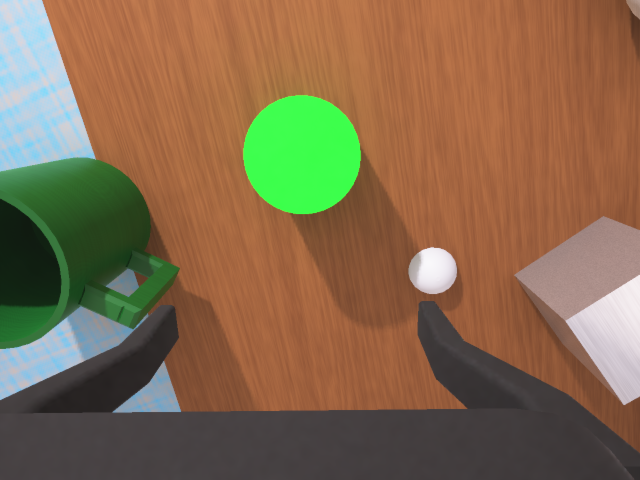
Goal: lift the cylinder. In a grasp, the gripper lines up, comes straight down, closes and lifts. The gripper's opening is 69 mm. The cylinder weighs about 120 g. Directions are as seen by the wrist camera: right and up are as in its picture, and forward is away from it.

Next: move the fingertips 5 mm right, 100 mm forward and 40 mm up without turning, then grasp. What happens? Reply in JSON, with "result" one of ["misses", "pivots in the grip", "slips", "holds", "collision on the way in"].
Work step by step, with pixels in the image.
Open fingertips: (251, 208) and (384, 205)
Their height above the table: 43 mm
Way in: clear.
The fingers overlap it by 14 mm from their tips.
They meet a corner or a slope.
That's too steep for friction to hold.
Answer: {"result": "slips"}

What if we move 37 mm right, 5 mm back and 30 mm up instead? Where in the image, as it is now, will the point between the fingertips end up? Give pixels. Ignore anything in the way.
(429, 215)

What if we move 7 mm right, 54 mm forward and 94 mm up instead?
(321, 68)

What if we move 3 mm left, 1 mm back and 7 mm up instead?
(285, 296)

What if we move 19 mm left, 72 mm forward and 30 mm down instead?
(263, 356)

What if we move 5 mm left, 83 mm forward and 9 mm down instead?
(295, 307)

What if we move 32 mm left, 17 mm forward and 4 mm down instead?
(201, 324)

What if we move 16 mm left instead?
(239, 322)

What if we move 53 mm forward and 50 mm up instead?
(303, 174)
